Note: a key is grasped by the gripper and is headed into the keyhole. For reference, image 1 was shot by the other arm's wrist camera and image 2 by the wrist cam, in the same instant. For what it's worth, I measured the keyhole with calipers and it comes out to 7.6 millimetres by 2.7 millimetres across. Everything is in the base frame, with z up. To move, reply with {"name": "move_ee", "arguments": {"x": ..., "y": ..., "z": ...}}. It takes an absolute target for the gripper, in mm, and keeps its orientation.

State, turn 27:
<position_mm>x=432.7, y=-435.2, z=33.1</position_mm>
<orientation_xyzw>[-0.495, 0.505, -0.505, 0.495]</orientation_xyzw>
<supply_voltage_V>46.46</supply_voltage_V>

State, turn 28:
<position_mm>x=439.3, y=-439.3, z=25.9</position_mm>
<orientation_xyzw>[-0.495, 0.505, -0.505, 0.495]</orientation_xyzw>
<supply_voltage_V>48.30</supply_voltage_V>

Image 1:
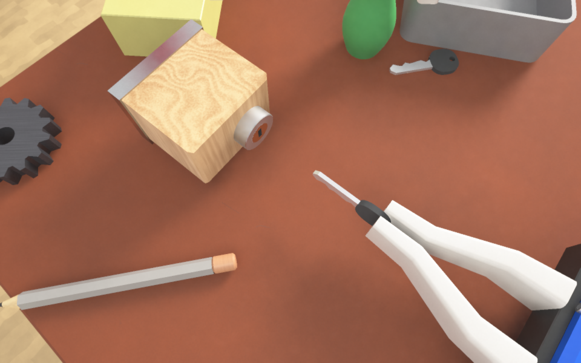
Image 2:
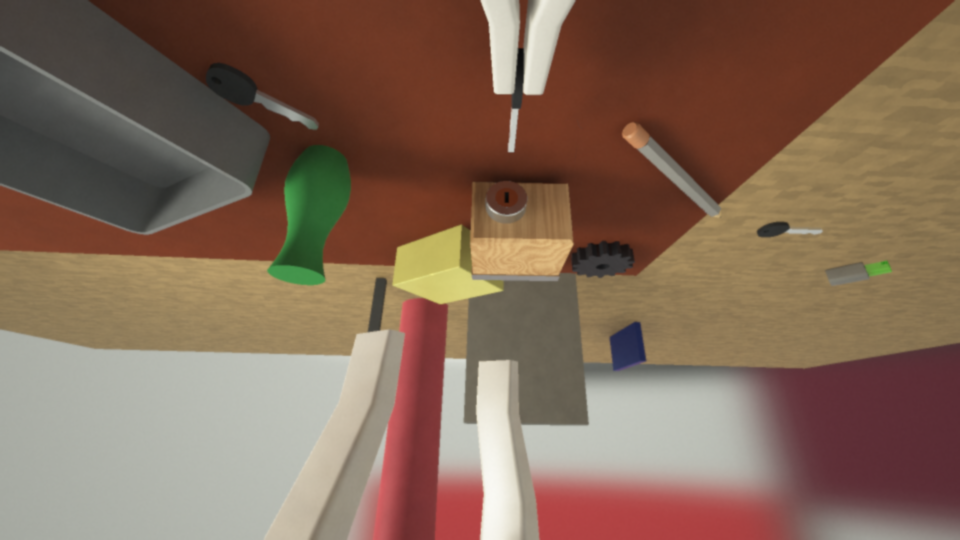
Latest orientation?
[-0.495, 0.505, -0.505, 0.495]
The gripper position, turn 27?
x=432.7, y=-435.2, z=33.1
